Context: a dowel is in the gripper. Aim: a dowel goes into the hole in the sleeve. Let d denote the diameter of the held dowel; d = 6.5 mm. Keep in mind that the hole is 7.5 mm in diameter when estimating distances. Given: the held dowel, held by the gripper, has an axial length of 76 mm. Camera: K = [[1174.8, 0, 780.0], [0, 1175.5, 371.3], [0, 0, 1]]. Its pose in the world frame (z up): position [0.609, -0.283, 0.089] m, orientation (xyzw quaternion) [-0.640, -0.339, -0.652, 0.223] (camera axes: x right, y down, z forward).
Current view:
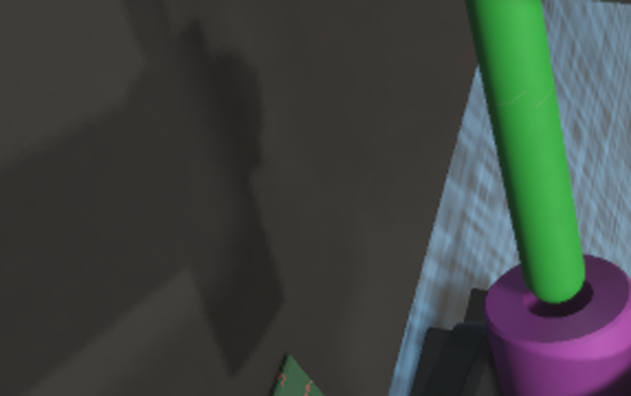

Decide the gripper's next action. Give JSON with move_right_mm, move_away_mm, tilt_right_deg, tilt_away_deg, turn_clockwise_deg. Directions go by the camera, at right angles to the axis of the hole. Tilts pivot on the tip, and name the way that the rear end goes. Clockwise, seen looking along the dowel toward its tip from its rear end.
{"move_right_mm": 0.0, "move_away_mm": 0.1, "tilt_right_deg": 0, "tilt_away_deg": 0, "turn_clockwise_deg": 0}
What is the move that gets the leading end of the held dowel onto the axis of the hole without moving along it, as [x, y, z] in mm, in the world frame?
[0.0, 0.1, -0.1]
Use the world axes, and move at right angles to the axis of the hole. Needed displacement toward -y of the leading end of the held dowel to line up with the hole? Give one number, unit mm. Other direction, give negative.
-0.1
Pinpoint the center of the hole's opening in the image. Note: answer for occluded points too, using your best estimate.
[558, 295]
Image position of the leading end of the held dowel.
[558, 295]
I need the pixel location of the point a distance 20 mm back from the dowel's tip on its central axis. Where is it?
[527, 130]
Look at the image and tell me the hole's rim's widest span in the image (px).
71
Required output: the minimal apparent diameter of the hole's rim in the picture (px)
43
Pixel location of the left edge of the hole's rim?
[523, 301]
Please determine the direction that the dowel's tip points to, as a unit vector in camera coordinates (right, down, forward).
[0.02, 0.74, 0.68]
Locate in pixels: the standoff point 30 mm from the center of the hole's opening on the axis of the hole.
[509, 33]
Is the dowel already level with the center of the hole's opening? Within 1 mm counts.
Yes
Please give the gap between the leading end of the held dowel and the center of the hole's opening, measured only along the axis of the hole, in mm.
0.2
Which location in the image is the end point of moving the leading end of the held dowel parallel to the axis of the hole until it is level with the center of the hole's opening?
[558, 296]
